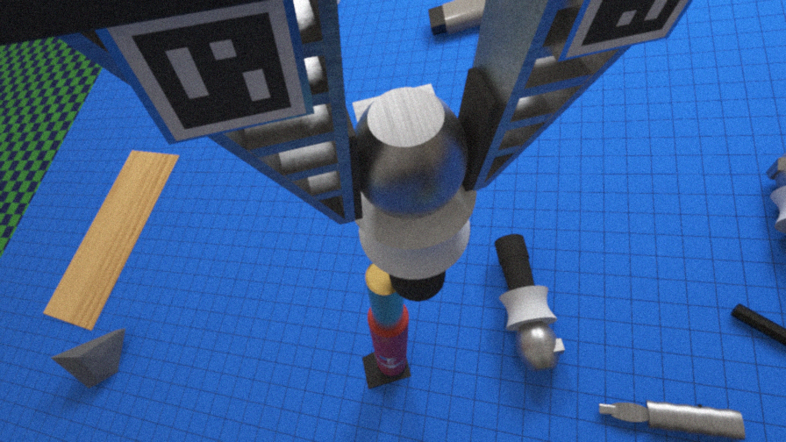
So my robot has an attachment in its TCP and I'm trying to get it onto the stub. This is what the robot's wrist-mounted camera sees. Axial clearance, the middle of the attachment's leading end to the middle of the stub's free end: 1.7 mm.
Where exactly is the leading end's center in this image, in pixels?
(417, 274)
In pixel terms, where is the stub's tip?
(384, 275)
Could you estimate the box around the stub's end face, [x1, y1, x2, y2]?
[367, 259, 401, 291]
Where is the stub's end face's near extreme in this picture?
(384, 291)
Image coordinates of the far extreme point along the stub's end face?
(385, 259)
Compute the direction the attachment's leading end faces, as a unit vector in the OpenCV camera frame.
[0.09, 0.47, 0.88]
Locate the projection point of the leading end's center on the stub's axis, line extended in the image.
(384, 273)
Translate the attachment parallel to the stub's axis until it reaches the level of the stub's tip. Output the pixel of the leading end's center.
(417, 276)
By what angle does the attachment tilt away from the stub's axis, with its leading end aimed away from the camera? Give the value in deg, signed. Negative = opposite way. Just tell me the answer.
1
